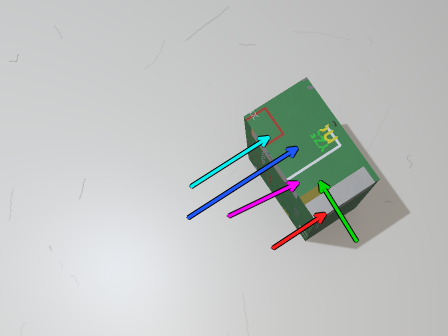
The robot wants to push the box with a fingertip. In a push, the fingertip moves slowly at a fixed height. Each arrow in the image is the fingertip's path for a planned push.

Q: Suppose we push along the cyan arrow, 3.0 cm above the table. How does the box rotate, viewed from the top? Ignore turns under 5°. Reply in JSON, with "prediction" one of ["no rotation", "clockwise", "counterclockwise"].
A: {"prediction": "clockwise"}
